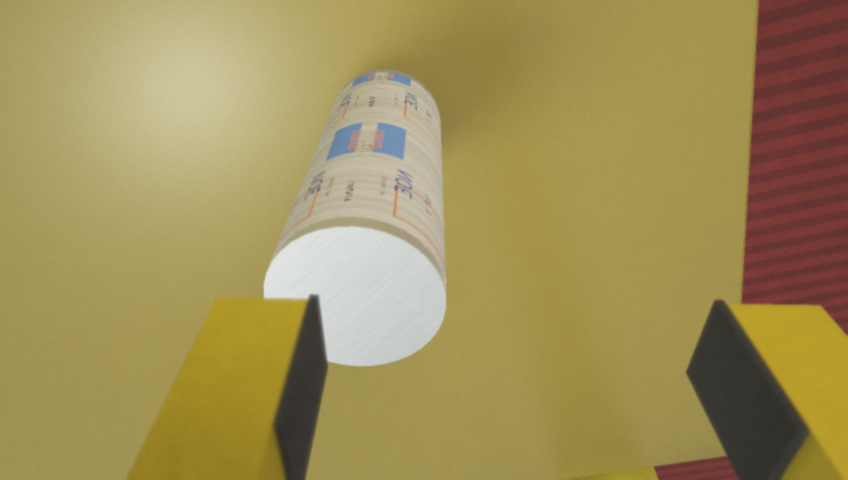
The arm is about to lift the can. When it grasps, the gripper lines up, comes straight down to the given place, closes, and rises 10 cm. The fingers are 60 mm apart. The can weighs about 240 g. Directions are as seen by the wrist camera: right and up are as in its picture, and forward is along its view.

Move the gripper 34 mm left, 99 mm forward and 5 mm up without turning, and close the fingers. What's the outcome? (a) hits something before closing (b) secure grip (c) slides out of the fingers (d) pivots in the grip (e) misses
b

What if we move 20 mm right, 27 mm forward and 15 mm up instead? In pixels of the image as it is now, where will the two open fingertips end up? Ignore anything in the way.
[444, 240] and [731, 243]

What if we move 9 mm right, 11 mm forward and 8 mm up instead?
[386, 278] and [718, 283]
